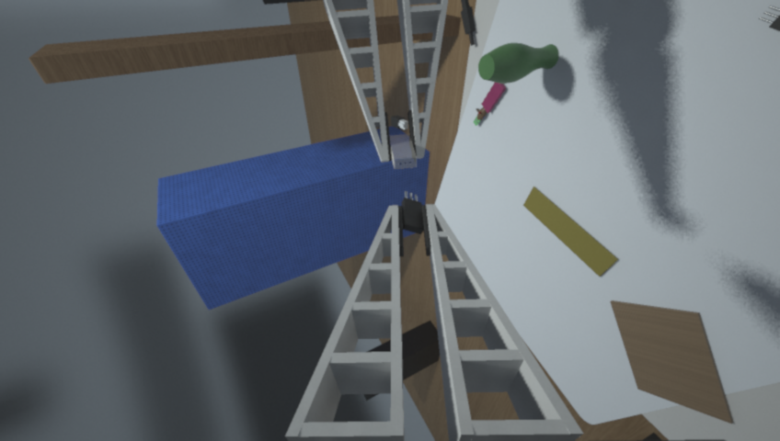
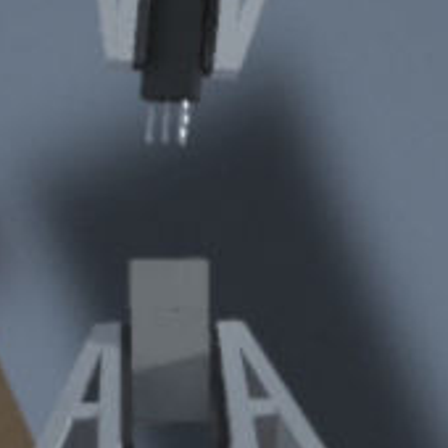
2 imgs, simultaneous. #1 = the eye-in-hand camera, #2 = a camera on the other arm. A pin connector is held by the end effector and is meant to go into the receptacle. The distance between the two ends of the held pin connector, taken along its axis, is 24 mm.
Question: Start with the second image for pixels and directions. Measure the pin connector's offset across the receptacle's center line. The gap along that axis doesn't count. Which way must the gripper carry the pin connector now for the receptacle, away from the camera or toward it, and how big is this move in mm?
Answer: Toward the camera, 5 mm.
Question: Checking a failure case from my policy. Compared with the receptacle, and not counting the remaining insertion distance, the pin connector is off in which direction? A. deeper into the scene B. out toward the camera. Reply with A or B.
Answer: A
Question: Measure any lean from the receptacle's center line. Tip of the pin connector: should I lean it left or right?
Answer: Right.
